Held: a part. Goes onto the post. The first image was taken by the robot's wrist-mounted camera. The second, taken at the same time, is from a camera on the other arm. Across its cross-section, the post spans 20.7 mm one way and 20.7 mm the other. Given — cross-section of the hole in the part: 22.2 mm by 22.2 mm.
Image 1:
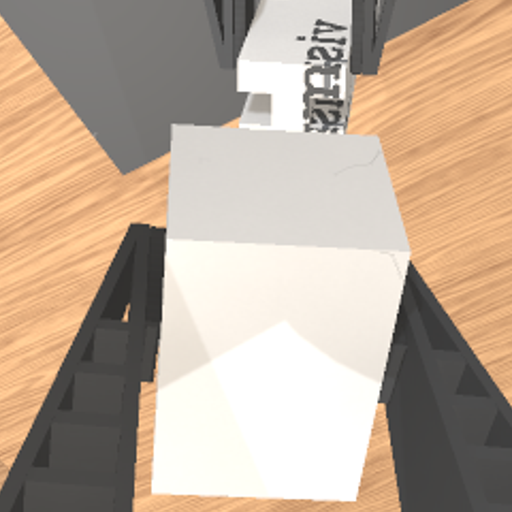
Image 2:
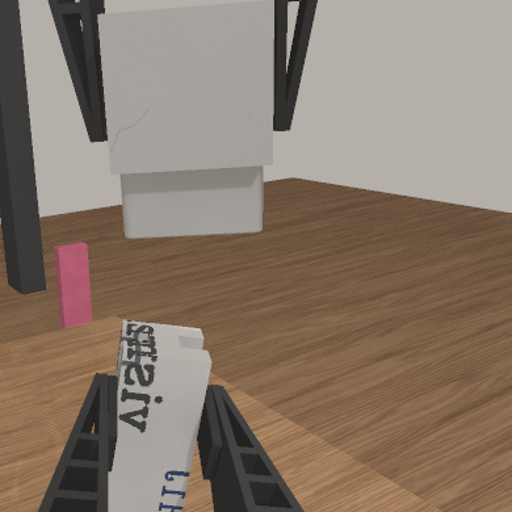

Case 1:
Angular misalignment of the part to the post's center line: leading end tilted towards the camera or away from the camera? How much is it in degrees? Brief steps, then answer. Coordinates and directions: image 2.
If it were straight, the part would be seen about 79° from end-on
It's seen about 77° from end-on
Its rear end leans 79 - 77 = 2° towards the camera, so its leading end points away from the camera
=> 2° away
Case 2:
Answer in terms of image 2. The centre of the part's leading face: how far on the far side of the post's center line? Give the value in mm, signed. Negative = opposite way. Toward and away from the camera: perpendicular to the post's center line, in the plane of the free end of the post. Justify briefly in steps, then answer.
Image 2: leading end at [192, 220], post at [164, 339]
Image 1: leading end at [256, 202], post at [290, 111]
Let g be the gap along the axis, d the offset away from image 2's camera, and s the offset to the right in image 2
s ≈ 1.8 mm
In image 2 it looks 28.2 mm out along the axis: 0.93 g + 0.38 d = 28.2
In image 1 it looks 16.5 mm out along the axis: 0.51 g + 0.86 d + 0.06 s = 16.5
Solving: g = 29.7 mm, d = 1.4 mm
=> +1.4
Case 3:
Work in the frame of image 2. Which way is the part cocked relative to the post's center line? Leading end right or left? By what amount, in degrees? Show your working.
Leading end at [192, 220]
30 mm back along its center line: [187, 82]
If it were straight, that would be at [216, 83]
The difference has a component of 28.5 px left
At about 4.66 px/mm, that's 28.5 / 4.66 = 6.1 mm
Its rear end leans asin(6.1 / 30) = 12° that way, so its leading end points right
=> 12° right
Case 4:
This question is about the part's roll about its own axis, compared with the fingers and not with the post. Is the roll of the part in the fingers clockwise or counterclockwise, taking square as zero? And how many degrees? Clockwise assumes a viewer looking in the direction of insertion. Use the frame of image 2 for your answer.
3° counterclockwise
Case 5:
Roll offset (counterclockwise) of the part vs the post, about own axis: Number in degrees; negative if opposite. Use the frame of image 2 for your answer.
-6
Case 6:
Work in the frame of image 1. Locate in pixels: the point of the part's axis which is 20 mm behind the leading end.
[261, 276]
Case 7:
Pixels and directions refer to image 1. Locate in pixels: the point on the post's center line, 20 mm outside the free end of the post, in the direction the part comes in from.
[275, 167]
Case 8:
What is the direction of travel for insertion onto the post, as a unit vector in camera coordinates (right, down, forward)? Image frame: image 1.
[0.19, -0.53, 0.83]
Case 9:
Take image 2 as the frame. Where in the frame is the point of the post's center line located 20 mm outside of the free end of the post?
[177, 262]
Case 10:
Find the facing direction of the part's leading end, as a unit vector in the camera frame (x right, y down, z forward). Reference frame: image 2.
[0.07, 0.93, 0.36]
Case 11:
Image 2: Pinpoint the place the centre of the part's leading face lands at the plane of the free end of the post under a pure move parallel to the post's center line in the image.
[172, 339]
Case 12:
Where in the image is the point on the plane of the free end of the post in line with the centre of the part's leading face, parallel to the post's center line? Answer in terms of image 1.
[280, 114]
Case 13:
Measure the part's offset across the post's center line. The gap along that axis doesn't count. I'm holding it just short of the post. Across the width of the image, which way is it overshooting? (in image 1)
To the left.
